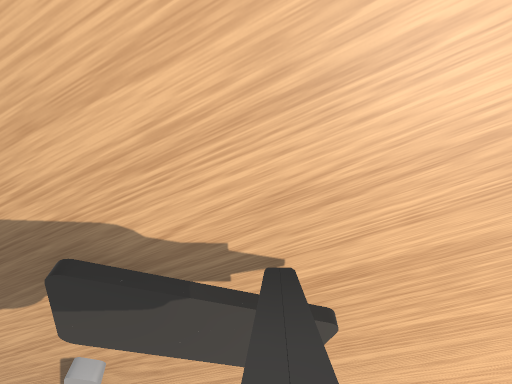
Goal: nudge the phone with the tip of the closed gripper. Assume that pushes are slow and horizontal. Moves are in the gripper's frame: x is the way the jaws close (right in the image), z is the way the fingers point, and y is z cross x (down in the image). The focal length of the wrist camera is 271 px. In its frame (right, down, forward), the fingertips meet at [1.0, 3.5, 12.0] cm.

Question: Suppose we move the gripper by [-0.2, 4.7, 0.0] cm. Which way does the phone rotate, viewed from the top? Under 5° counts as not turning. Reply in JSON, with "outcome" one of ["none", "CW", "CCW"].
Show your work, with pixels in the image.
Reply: The push goes from [279, 270] to [271, 323].
In the image, it goes mostly down.
The center of mass is at [196, 326].
The push's line passes right of the center of mass.
Pushing down, right of the center of mass, turns it clockwise.
Answer: {"outcome": "CW"}

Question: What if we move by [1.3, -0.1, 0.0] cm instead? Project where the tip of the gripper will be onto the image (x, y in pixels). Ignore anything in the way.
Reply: [310, 269]
